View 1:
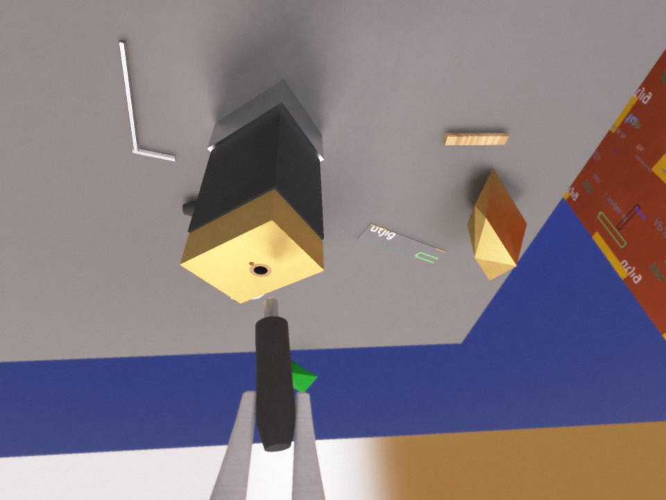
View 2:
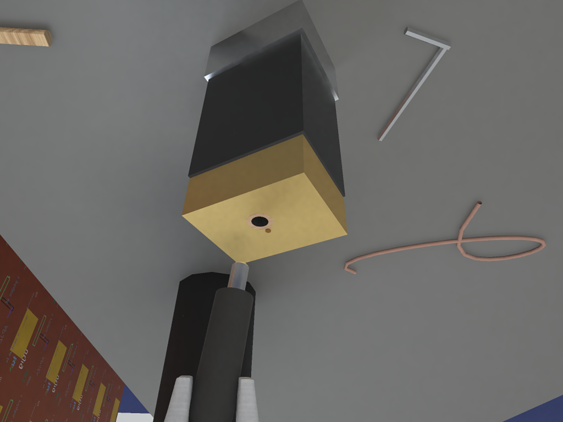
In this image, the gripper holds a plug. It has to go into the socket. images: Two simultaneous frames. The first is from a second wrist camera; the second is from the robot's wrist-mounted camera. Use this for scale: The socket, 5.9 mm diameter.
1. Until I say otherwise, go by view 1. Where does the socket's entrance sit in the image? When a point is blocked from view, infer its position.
(260, 270)
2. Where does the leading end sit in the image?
(270, 300)
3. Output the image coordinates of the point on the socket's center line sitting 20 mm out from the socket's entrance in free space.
(256, 312)
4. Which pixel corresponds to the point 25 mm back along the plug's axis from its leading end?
(273, 361)
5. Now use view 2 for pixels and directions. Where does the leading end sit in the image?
(241, 264)
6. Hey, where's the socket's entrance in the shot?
(259, 221)
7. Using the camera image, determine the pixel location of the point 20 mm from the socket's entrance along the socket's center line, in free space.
(256, 272)
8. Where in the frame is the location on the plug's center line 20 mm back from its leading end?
(229, 324)
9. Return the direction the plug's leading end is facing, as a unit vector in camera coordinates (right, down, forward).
[0.12, -0.81, 0.58]
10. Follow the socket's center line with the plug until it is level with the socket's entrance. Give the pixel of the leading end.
(244, 224)
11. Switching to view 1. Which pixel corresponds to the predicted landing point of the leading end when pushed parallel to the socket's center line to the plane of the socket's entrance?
(272, 267)
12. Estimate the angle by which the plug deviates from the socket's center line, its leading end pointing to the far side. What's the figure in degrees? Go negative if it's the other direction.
4
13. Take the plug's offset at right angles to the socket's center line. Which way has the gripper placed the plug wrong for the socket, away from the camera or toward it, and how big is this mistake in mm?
Toward the camera, 2.8 mm.
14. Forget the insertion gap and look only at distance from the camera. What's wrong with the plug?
Too close to the camera.
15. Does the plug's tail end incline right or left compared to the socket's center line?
right
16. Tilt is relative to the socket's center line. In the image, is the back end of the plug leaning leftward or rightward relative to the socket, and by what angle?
Rightward, 5°
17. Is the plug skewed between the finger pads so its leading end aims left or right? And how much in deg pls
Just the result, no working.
8 deg left
